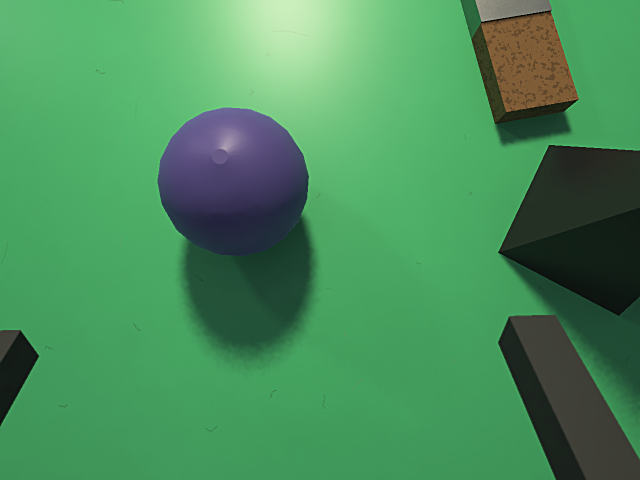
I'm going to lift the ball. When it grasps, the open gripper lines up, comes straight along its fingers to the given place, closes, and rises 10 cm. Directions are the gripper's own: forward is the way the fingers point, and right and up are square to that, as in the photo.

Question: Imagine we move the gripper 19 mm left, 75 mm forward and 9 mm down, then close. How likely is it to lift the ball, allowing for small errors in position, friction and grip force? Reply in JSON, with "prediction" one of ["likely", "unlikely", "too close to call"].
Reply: {"prediction": "too close to call"}
